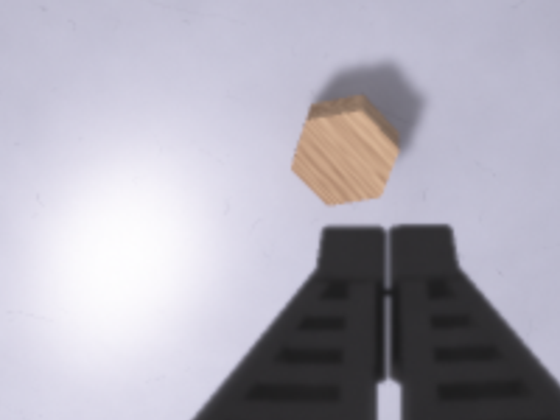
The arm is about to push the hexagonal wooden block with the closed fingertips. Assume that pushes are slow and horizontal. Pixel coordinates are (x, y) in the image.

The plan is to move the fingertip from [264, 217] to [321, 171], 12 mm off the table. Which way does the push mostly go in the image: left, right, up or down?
right

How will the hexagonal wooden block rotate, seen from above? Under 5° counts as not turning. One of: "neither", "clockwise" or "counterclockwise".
neither
